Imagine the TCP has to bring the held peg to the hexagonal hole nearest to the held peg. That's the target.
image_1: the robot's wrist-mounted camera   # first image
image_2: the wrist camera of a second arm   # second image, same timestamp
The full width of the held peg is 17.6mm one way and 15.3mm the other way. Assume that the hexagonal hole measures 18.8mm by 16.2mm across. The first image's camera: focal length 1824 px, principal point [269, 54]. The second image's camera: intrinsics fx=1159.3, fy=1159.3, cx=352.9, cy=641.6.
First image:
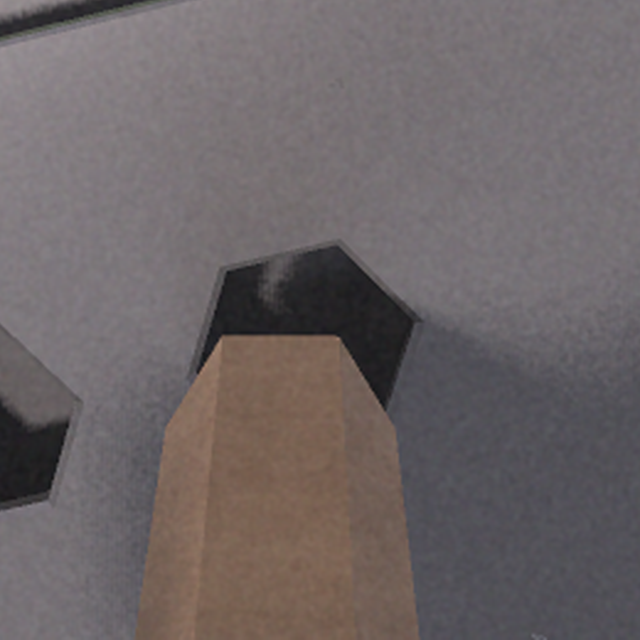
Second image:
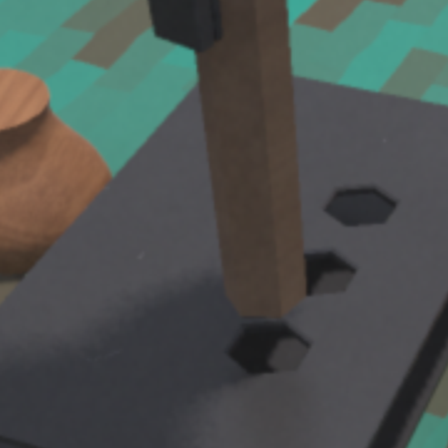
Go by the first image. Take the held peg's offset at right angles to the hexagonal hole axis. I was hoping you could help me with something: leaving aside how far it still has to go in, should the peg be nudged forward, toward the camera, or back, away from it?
forward
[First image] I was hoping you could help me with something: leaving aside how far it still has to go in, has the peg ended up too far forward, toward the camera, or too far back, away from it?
back
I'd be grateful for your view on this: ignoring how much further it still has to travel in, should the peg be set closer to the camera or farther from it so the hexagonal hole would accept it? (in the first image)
closer
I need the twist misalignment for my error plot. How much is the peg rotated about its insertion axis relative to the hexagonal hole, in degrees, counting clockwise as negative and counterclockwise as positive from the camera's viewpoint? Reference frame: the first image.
-14°
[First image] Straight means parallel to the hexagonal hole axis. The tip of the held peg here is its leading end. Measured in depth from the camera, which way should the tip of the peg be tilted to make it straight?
Away from the camera
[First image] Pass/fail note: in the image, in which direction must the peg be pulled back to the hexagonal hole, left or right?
Right
